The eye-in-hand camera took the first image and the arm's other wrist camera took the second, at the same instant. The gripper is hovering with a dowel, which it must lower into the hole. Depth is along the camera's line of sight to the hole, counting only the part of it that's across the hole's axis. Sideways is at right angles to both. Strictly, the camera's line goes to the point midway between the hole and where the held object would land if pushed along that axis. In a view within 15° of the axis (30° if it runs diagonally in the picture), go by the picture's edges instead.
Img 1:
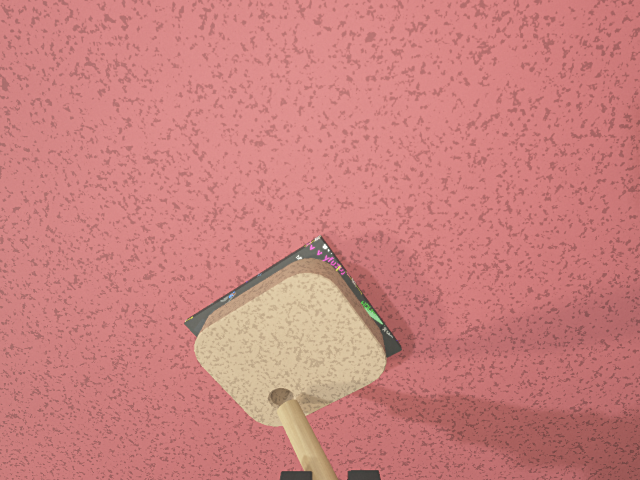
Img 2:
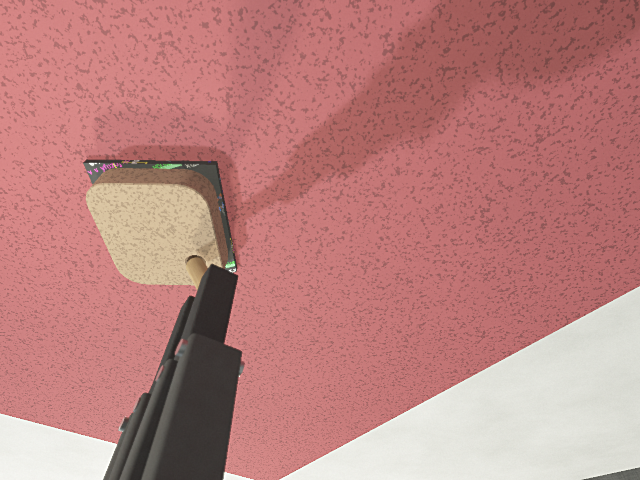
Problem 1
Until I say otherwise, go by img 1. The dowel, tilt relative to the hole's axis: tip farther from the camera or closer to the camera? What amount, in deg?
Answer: Closer, 13°

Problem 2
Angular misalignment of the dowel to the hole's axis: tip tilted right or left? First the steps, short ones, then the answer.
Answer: Tip at (287, 407)
20 mm back along its center line: (312, 457)
If it were straight, that would be at (280, 454)
The difference has a component of 32.8 px right
At about 3.05 px/mm, that's 32.8 / 3.05 = 10.8 mm
Its rear end leans asin(10.8 / 20) = 33° that way, so its tip points left
Answer: Left

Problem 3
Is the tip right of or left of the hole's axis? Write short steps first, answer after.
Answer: Tip at (287, 407), hole at (282, 398)
Gap along the axis ≈ 4.3 mm
Pushed straight in, it lands at (288, 398)
Its miss has a component of 6.5 px right
Scale that way ≈ 2.64 px/mm
Offset = 6.5 / 2.64 = 2.5 mm
Answer: Right

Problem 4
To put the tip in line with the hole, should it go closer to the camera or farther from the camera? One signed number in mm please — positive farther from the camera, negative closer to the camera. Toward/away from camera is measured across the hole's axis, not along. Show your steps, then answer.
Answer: Img 1: tip at (287, 407), hole at (282, 398)
Img 2: tip at (195, 266), hole at (196, 263)
Let g be the gap along the axis, d the offset away from img 1's camera, and s the offset to the right in img 1
s ≈ 2.5 mm
In img 1 it looks 2.5 mm out along the axis: 0.7 g + 0.72 d - 0.01 s = 2.5
In img 2 it looks 0.1 mm across the axis (right is positive): 0.95 d + 0.3 s = 0.1
Solving: g = 4.3 mm, d = -0.7 mm
Answer: +0.7
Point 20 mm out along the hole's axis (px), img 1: (274, 443)
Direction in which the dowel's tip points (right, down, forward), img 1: [-0.48, -0.56, 0.68]
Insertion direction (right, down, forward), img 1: [0.03, -0.37, 0.93]
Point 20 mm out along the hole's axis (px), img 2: (184, 294)
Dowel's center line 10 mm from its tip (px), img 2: (200, 274)
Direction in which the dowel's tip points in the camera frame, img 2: [-0.49, -0.34, 0.80]
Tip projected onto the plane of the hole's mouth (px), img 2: (197, 259)
